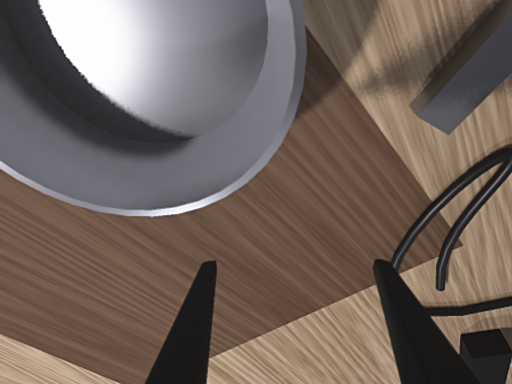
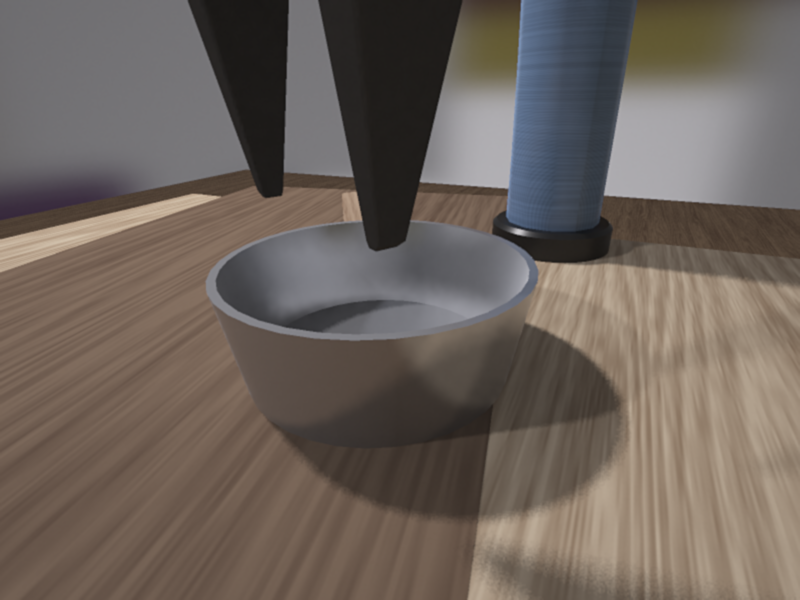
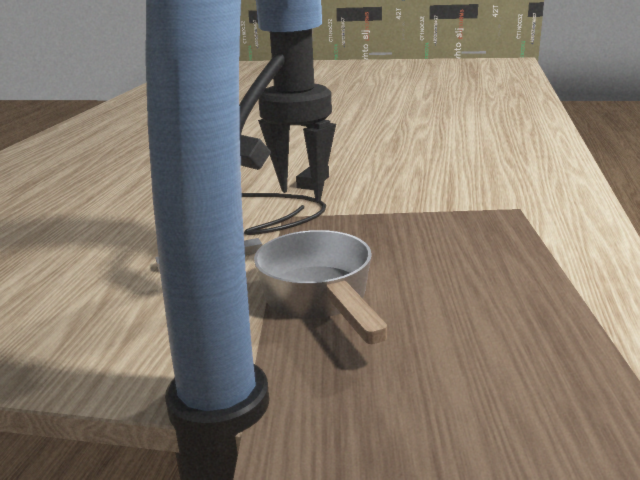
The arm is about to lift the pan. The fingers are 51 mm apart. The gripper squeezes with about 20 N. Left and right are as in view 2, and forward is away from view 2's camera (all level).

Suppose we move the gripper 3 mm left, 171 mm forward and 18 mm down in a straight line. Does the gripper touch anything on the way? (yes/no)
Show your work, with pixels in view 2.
Path of the gripper's tip: [316, 216] to [363, 172]
Height above the table: 88 mm to 70 mm
Nothing is in the way.
Answer: no
